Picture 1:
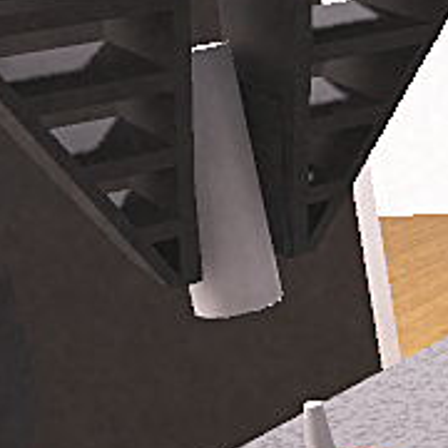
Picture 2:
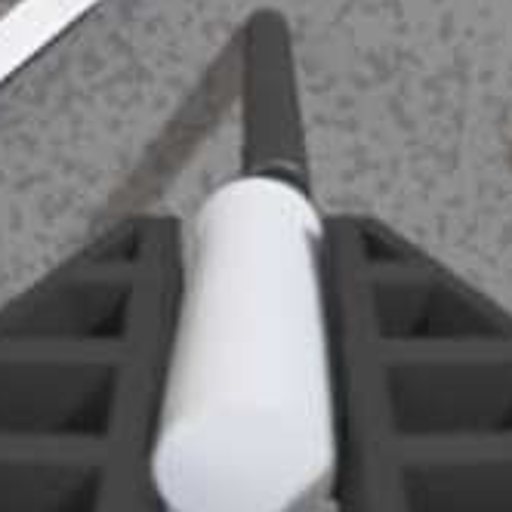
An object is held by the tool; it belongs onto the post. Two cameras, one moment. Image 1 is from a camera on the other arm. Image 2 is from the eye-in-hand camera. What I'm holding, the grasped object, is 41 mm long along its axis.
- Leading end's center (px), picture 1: x=239, y=304
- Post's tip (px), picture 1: x=312, y=403
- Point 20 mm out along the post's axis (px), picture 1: x=290, y=280
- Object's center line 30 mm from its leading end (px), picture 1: x=198, y=120
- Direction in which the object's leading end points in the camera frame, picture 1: [0.19, 0.95, 0.25]
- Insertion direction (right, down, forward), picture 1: [0.16, 0.96, 0.24]
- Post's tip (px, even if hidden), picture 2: x=280, y=264
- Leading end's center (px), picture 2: x=257, y=233
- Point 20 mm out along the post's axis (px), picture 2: x=284, y=347
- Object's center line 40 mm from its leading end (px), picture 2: x=243, y=465
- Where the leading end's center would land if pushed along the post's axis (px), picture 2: x=256, y=178
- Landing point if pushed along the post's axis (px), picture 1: x=256, y=396

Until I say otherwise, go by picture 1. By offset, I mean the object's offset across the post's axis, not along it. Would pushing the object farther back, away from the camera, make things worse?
Yes

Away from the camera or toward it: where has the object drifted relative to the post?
Away from it

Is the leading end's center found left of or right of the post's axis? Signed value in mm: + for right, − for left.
-8.7

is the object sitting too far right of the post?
no

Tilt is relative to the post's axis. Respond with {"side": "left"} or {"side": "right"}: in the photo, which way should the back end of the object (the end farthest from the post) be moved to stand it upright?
{"side": "right"}

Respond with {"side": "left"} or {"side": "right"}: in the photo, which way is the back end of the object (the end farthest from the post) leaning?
{"side": "left"}
